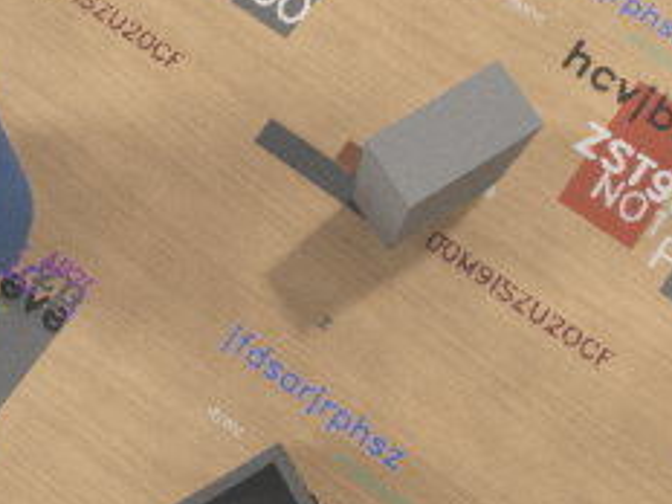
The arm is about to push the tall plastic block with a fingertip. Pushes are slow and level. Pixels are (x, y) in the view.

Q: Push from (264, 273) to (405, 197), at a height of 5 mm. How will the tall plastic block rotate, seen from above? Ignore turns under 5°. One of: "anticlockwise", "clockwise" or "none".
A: none
